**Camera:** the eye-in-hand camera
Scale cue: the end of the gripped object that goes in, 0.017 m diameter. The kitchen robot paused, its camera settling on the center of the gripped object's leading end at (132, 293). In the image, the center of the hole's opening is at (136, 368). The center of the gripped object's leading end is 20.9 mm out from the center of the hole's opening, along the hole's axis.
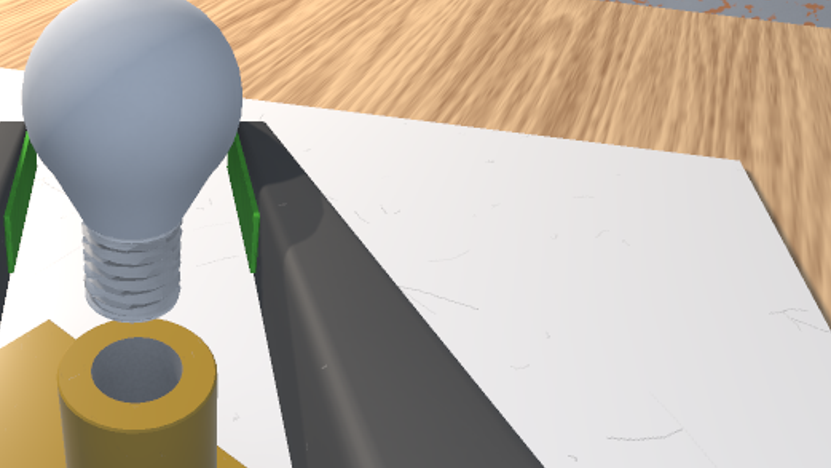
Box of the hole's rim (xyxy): [91, 337, 182, 402]
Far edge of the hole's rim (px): (135, 337)
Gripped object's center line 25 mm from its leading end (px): (132, 167)
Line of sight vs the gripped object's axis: 52°
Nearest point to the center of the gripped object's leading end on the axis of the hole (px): (132, 278)
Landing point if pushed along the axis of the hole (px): (136, 385)
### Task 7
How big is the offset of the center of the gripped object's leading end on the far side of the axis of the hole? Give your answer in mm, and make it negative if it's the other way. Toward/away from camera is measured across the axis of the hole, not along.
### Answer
-4.3
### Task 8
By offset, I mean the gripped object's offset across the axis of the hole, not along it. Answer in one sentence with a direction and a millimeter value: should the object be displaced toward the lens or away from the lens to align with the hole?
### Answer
It should be displaced 4.3 mm away from the lens.
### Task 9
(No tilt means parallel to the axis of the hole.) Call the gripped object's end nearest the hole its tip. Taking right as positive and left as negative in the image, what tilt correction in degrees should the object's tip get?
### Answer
2°
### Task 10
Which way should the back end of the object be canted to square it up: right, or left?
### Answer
It should be canted left.
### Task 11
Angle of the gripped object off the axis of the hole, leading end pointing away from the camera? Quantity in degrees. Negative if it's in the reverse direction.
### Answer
0
